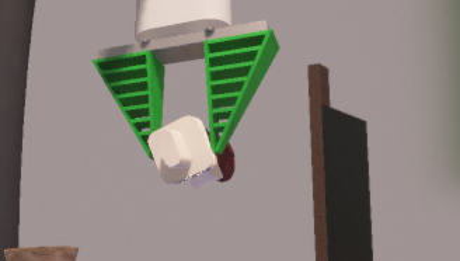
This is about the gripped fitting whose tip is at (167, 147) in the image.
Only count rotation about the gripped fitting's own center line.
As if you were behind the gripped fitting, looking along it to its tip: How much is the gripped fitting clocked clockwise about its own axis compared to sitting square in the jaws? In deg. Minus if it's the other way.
+18.9

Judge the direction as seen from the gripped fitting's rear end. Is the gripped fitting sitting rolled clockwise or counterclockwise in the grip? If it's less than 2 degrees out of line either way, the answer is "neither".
Clockwise

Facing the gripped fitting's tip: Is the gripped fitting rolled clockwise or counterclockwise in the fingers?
Counterclockwise

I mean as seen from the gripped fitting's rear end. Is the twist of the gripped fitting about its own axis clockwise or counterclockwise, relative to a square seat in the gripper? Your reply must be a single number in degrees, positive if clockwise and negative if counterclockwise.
+18.9
